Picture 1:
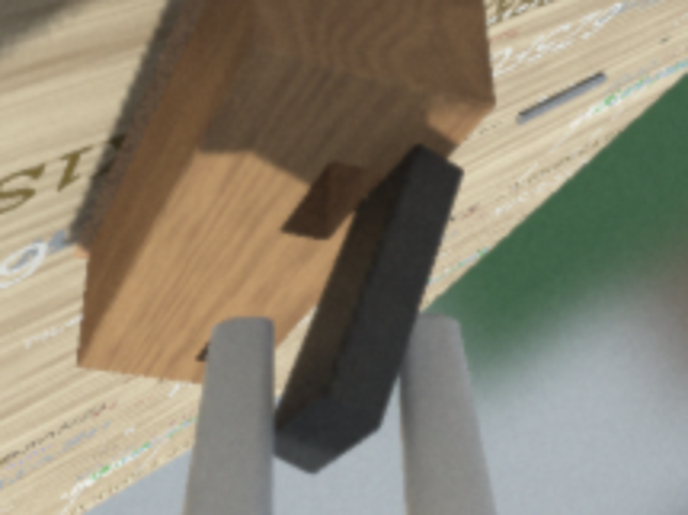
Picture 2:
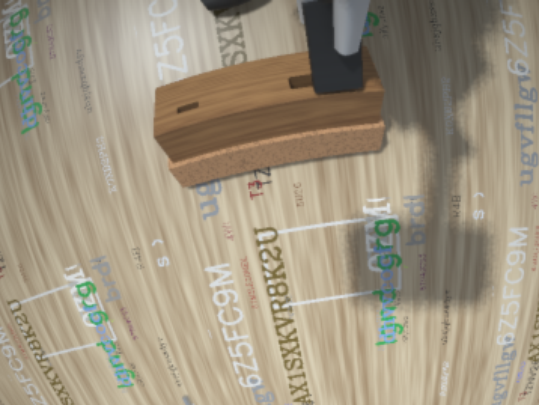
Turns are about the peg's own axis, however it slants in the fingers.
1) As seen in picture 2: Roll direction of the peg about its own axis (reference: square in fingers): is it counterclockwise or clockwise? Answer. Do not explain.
clockwise
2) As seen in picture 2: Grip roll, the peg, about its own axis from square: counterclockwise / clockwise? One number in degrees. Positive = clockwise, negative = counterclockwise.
26.2
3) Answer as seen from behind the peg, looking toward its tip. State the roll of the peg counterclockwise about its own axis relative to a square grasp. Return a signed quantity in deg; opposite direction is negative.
-26.2
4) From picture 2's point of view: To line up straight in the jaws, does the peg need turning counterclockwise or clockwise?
counterclockwise
